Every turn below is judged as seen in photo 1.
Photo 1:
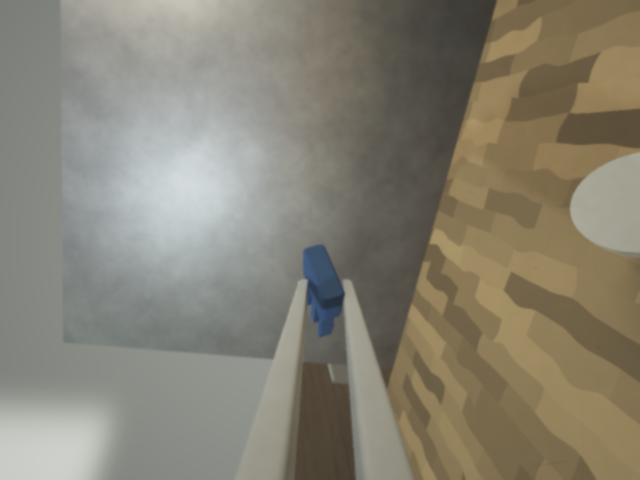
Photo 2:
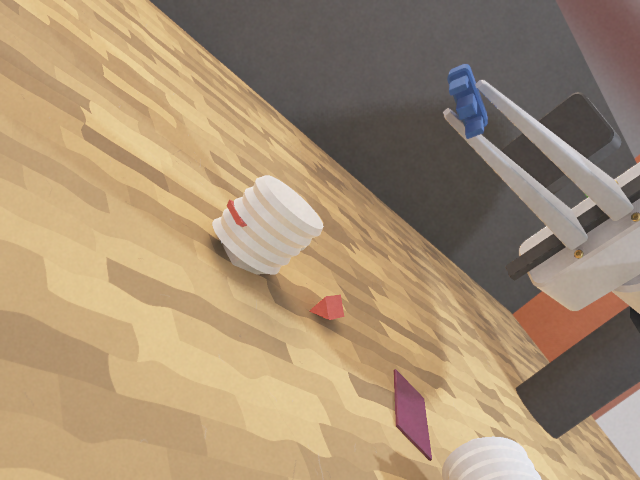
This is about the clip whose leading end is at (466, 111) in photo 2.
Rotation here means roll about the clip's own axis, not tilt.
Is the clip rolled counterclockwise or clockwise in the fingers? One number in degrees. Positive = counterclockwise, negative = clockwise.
20
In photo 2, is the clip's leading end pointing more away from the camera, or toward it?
Toward
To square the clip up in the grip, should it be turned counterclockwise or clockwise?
Clockwise
